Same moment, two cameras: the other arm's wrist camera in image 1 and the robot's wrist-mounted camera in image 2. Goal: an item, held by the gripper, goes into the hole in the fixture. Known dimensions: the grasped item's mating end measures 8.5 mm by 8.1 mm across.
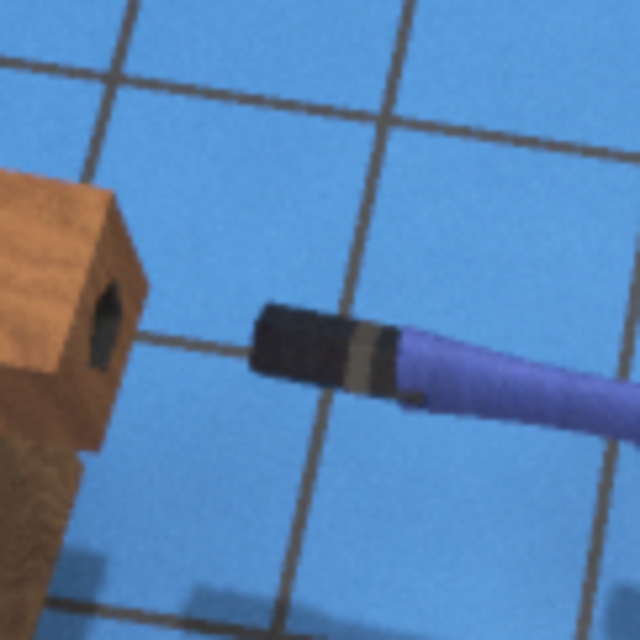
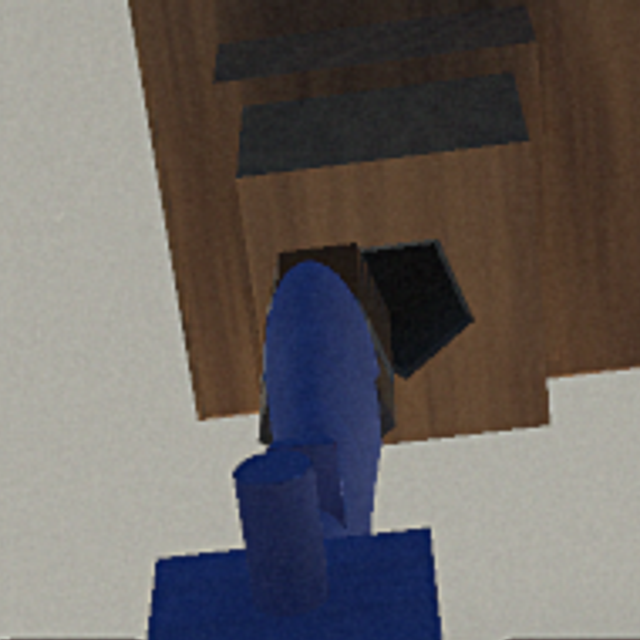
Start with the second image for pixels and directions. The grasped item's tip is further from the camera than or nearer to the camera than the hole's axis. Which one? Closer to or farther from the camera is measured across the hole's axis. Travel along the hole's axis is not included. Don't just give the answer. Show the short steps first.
The second image: tip at [324, 297], hole at [398, 306]
The first image: tip at [258, 340], hole at [106, 327]
Let g be the gap along the axis, d the offset away from the second image's camera, and s the offset to the right in the second image
s ≈ -5.3 mm
In the second image it looks -1.0 mm out along the axis: 0.35 g + 0.93 d + 0.04 s = -1.0
In the first image it looks 16.3 mm out along the axis: 0.96 g - 0.26 d - 0.13 s = 16.3
Solving: g = 14.5 mm, d = -6.3 mm
=> Nearer
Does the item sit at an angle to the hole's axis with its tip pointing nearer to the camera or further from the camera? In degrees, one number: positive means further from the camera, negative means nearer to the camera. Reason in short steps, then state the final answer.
If it were straight, the item would be seen about 20° from end-on
It's seen about 20° from end-on
Its back end leans 20 - 20 = 0°
=> 0
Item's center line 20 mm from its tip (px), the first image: [435, 375]
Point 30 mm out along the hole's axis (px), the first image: [381, 381]
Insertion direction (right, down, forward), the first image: [-0.98, -0.20, 0.02]
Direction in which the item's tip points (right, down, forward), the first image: [-0.98, -0.19, 0.02]
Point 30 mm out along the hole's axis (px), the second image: [412, 476]
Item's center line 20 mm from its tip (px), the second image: [324, 415]
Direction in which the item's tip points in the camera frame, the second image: [0.00, -0.58, 0.81]
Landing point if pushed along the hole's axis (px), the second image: [323, 225]
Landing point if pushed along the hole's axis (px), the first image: [130, 315]
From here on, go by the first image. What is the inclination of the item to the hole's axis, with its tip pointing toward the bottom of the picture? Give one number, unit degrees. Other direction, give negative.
0
